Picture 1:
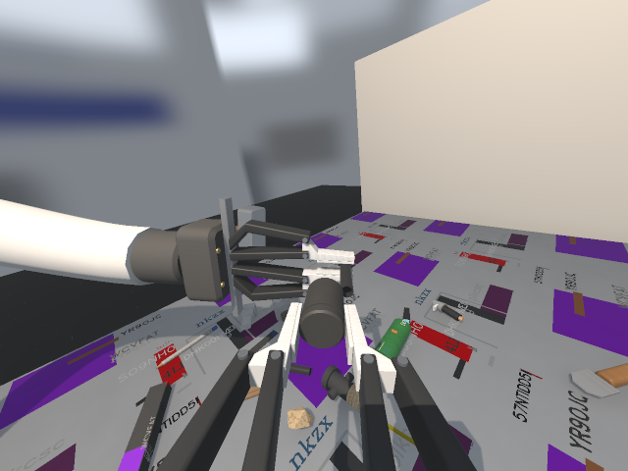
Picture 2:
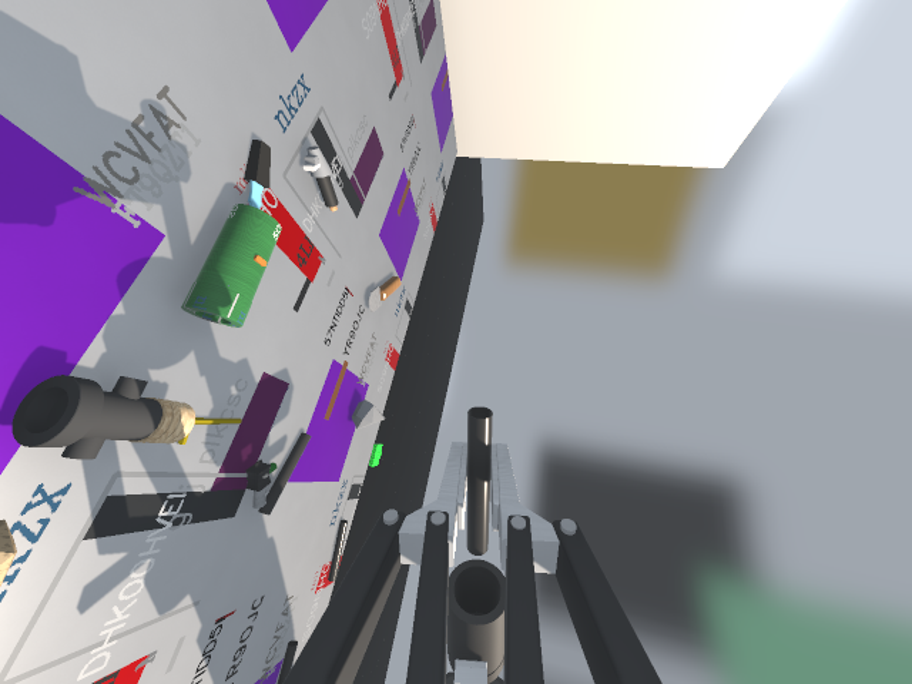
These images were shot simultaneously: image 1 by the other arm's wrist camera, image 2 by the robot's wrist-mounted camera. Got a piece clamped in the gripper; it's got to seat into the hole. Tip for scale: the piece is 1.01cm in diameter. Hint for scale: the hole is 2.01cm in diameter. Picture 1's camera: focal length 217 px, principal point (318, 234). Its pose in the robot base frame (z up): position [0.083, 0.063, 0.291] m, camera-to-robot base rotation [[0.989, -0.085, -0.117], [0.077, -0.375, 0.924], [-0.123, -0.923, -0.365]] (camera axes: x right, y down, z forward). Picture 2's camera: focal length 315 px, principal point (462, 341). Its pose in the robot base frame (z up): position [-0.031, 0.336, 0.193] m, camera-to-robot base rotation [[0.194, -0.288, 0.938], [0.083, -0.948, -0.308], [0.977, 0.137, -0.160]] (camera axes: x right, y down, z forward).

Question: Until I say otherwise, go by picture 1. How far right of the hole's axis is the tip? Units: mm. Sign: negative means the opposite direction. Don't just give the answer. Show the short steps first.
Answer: Tip at (346, 291), hole at (325, 293)
Gap along the axis ≈ 5.0 mm
Pushed straight in, it lands at (347, 295)
Its miss has a component of 21.8 px right
Scale that way ≈ 1.37 px/mm
Offset = 21.8 / 1.37 = 15.9 mm
=> 15.9
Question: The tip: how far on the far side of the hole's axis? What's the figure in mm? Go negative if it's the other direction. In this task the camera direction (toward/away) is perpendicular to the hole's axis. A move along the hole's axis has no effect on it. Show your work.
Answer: Picture 1: tip at (346, 291), hole at (325, 293)
Picture 2: tip at (477, 545), hole at (477, 589)
Let g be the gap along the axis, d the offset away from picture 1's camera, and s the offset to the right in picture 1
s ≈ 16.0 mm
In picture 1 it looks 3.4 mm out along the axis: 0.54 g - 0.84 d + 0.08 s = 3.4
In picture 2 it looks -0.2 mm across the axis (right is positive): -1.0 d + 0.03 s = -0.2
Solving: g = 5.0 mm, d = 0.7 mm
=> 0.7
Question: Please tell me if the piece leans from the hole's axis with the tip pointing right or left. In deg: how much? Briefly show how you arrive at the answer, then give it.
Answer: Tip at (346, 291)
30 mm back along its center line: (345, 273)
If it were straight, that would be at (345, 273)
The difference has a component of 0.0 px right
At about 1.14 px/mm, that's 0.0 / 1.14 = 0.0 mm
Its back end leans asin(0.0 / 30) = 0° that way
=> 0°
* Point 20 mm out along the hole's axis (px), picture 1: (326, 280)
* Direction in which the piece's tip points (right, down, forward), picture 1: [-0.09, 0.30, -0.95]
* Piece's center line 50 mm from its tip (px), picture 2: (479, 455)
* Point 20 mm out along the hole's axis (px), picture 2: (477, 553)
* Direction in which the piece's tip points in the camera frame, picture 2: [0.00, 0.96, 0.29]
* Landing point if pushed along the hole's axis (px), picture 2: (477, 553)
